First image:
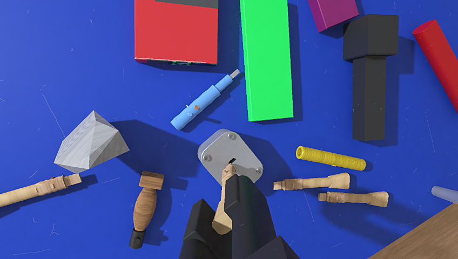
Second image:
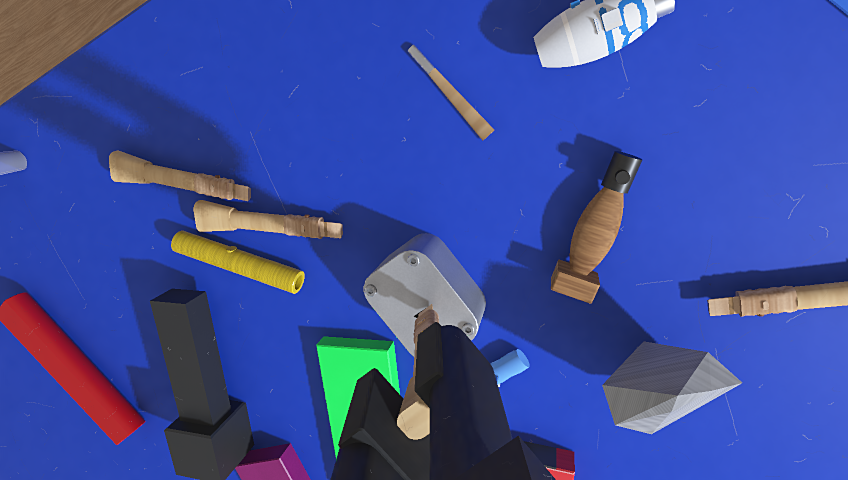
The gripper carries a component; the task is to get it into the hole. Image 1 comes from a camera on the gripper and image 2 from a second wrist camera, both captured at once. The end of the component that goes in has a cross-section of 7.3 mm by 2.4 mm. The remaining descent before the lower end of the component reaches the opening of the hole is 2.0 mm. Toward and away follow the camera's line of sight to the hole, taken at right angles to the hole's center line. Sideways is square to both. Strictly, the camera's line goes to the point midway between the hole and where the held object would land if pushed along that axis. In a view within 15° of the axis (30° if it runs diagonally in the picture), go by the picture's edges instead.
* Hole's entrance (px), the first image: (231, 161)
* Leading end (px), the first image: (229, 165)
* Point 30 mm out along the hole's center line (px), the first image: (243, 170)
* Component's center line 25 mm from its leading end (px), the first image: (228, 178)
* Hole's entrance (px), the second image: (421, 314)
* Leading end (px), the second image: (426, 310)
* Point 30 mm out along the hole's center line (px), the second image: (399, 352)
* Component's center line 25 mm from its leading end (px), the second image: (426, 335)
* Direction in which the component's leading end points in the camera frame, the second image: [0.01, -0.21, 0.98]
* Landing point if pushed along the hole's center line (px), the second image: (428, 308)
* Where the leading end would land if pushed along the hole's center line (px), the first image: (228, 165)
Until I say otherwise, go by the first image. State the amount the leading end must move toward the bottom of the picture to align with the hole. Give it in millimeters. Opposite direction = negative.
-3
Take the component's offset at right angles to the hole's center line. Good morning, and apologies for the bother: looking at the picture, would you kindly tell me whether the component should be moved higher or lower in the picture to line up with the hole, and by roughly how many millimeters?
Higher, by 3 mm
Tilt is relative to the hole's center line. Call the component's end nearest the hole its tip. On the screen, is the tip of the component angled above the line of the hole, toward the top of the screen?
Yes
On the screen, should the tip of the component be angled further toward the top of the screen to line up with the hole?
No
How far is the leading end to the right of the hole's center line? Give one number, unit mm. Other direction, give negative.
-3
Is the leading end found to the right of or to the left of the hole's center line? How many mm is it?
3 mm left
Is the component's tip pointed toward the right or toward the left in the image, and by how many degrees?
Toward the right, 15°
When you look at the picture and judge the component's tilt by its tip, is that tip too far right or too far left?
The tip is too far right.
